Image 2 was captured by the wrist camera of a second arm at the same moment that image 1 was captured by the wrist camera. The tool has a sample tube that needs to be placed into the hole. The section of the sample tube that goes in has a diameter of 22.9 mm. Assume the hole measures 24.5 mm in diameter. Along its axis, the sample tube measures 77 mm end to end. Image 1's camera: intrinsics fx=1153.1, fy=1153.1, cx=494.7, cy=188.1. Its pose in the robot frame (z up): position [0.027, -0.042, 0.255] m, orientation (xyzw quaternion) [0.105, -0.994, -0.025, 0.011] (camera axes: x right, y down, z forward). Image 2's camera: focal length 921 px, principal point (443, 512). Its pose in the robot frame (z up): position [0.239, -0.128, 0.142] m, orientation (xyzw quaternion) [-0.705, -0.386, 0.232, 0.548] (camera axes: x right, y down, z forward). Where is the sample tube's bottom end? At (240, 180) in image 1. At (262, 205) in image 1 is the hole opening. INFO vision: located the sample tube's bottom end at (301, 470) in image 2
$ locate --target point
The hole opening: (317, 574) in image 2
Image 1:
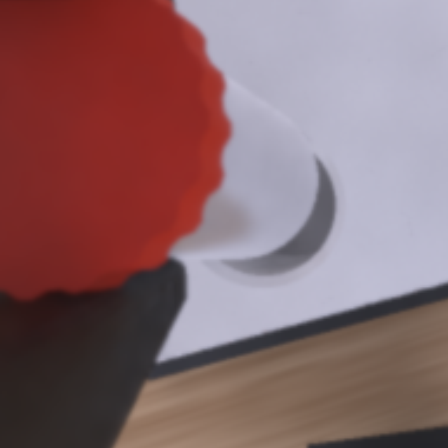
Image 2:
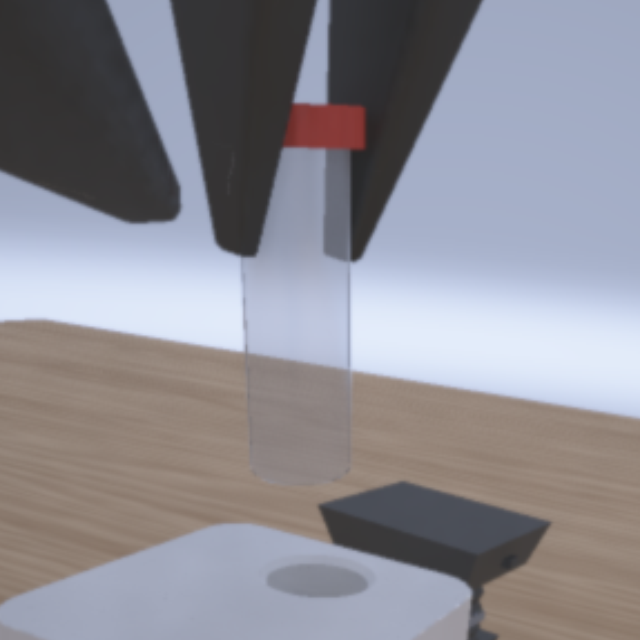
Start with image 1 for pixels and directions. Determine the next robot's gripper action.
Tilt the sample tube's tail end 6.2° toward the bottom of the picture, pivoting on its tip. Shift the sample tube 2 mm to the left and 5 mm toward the bottom of the picture. Then slide it straight in.

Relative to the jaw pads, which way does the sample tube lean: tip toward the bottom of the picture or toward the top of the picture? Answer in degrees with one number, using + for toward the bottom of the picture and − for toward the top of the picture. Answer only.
6.0
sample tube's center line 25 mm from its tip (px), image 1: (196, 167)
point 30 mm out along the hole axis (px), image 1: (222, 219)
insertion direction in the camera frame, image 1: [-0.02, -0.05, 1.00]
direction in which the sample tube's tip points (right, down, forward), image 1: [0.00, 0.06, 1.00]
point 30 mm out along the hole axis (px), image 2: (325, 453)
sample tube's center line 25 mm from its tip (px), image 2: (298, 362)
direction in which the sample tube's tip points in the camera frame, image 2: [-0.03, 0.93, 0.38]
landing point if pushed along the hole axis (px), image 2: (295, 577)
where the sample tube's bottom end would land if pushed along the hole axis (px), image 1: (272, 173)

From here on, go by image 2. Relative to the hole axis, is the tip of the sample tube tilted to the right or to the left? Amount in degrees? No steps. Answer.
right, 4.1°
